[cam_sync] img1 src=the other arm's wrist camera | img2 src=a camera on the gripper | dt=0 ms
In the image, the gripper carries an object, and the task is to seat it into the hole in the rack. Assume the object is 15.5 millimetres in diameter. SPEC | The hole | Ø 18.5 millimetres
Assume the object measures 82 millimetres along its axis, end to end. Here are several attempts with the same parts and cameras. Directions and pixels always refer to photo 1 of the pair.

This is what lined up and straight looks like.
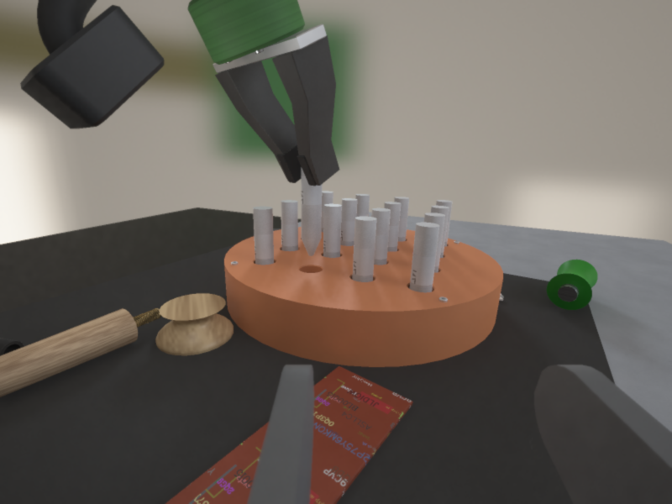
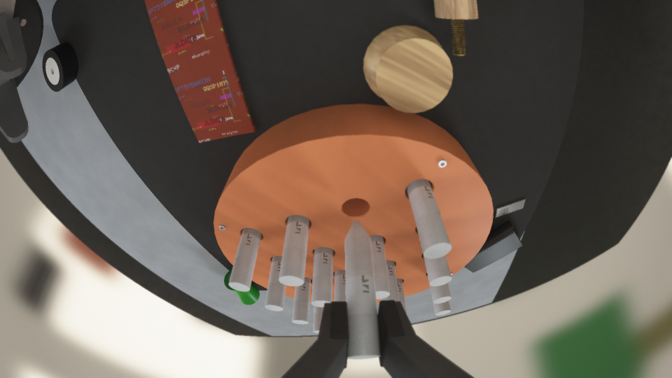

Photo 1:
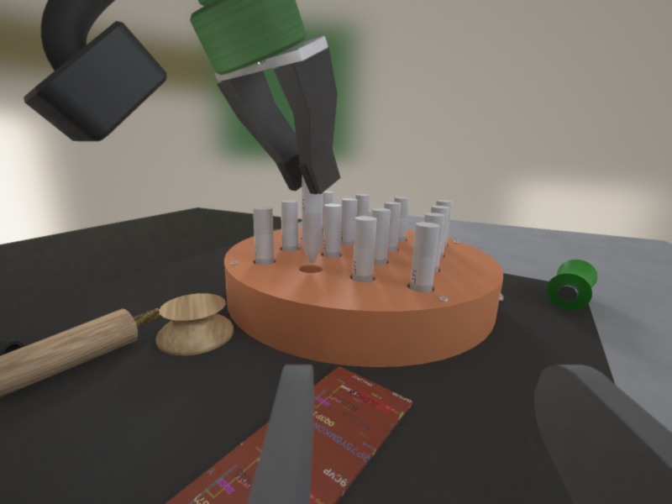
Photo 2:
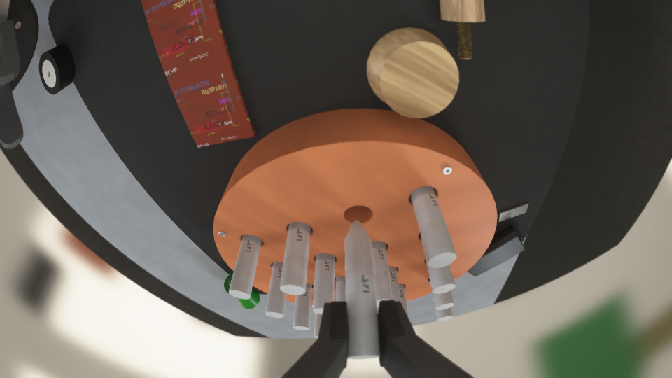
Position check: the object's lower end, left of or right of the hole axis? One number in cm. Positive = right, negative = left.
0.1

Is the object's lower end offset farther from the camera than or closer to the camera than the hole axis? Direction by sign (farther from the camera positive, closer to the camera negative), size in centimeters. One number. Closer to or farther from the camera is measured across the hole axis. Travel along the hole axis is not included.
-0.1

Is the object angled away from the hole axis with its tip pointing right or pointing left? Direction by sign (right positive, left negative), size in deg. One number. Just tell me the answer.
0

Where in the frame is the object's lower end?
(311, 262)
